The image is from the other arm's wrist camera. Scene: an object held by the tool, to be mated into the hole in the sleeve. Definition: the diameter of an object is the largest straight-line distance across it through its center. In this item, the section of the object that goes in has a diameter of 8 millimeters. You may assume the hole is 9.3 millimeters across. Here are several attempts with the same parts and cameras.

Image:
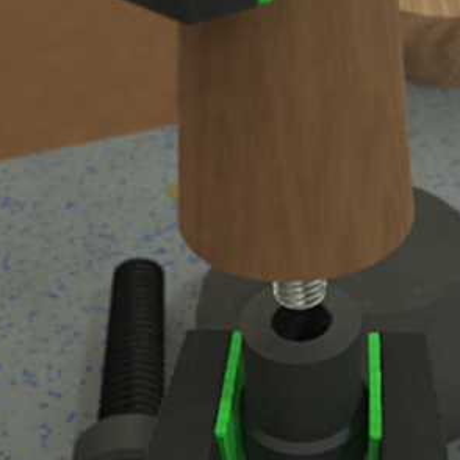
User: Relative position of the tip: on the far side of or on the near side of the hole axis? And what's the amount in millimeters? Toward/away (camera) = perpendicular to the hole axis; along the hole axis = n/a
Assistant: 0.0 mm

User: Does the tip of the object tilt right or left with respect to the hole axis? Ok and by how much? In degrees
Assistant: 0 deg
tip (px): [300, 293]
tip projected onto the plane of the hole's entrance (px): [301, 319]
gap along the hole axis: 5.2 mm

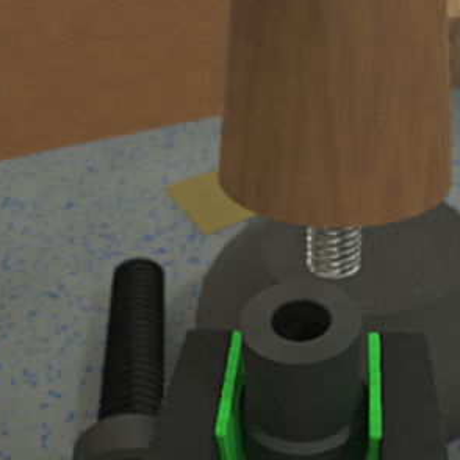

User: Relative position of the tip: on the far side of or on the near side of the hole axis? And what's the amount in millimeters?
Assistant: far side, 1.1 mm

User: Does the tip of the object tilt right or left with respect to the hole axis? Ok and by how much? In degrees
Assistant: left, 2 deg
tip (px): [333, 265]
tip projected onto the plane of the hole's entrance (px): [334, 313]
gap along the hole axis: 9.4 mm
